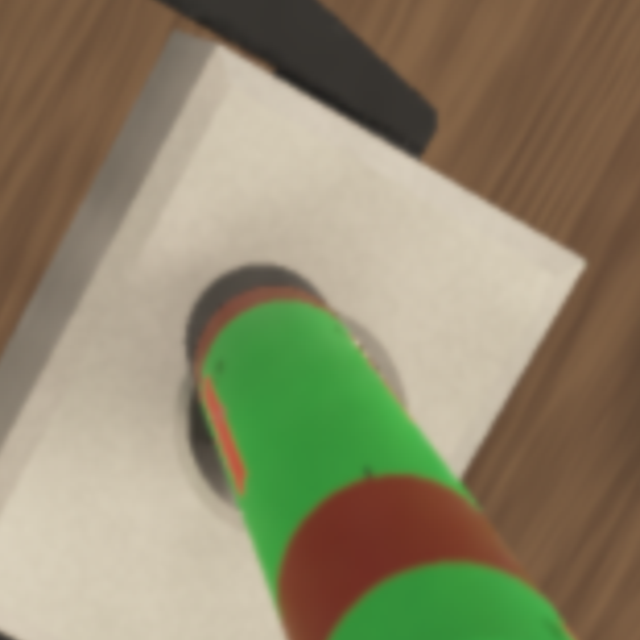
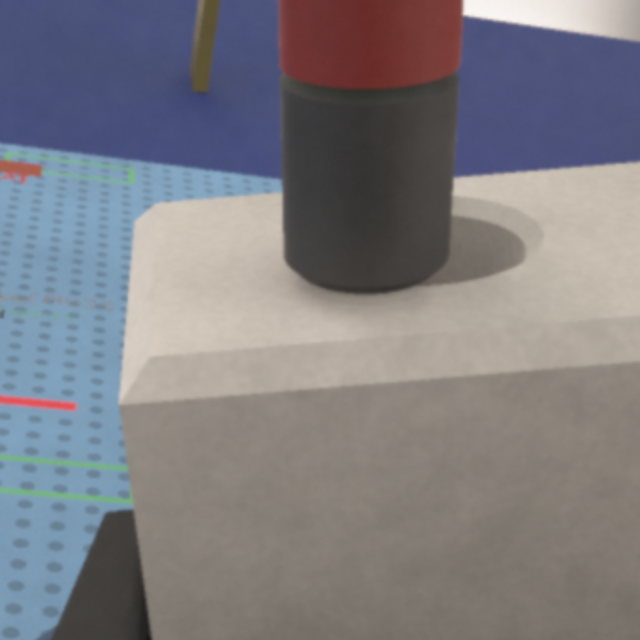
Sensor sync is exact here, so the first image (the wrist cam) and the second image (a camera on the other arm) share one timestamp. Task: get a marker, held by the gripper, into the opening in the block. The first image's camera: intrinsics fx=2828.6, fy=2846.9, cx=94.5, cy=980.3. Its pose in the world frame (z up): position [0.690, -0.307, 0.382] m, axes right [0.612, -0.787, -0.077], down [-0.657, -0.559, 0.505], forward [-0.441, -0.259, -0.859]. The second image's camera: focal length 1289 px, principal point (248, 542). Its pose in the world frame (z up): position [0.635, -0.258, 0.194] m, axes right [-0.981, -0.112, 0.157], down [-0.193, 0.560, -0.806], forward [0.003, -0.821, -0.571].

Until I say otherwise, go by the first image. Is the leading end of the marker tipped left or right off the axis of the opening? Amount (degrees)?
right, 2°
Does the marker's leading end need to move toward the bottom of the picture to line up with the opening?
yes
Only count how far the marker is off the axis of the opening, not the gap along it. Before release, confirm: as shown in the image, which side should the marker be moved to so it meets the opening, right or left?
Right
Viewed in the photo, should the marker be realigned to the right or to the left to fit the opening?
Right
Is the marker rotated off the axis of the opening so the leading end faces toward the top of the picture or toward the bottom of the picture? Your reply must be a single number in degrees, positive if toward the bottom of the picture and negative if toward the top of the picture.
-1
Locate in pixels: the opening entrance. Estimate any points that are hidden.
(290, 423)
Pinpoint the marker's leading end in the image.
(258, 338)
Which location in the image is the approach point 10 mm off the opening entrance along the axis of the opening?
(307, 444)
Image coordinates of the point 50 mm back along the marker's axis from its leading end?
(320, 455)
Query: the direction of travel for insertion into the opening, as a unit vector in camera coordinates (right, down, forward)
[-0.06, -0.34, 0.94]
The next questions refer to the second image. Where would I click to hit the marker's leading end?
(365, 265)
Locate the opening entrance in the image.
(416, 237)
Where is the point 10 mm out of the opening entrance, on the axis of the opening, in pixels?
(416, 106)
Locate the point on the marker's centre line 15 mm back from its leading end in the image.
(369, 55)
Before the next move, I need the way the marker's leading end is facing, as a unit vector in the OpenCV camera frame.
[0.03, 0.82, 0.58]
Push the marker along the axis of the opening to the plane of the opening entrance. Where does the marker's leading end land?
(365, 270)
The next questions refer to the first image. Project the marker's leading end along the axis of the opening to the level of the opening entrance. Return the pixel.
(258, 338)
